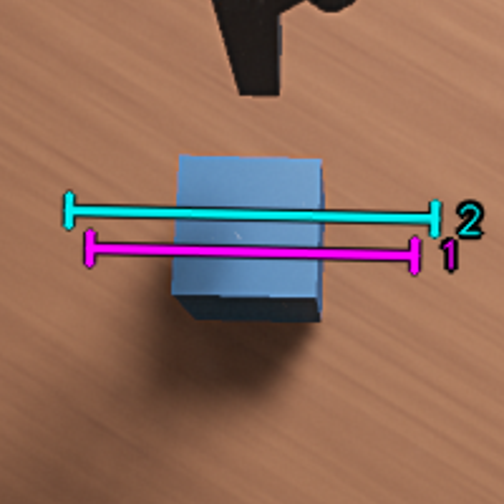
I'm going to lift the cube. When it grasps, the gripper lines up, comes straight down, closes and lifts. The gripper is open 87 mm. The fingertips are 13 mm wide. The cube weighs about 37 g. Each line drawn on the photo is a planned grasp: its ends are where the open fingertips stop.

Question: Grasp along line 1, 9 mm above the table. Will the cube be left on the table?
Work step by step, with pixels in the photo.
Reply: Open fingertips: (89, 248) and (414, 255)
Way in: clear.
The fingers overlap it by 25 mm from their tips.
Width at the pads: 33 mm
Once gripped, the pads press on it head-on.
Weight: about 37 g
Center of mass: (254, 244), 1 mm horizontally from the middle of where it's gripped
The pads can hold that.
Answer: No
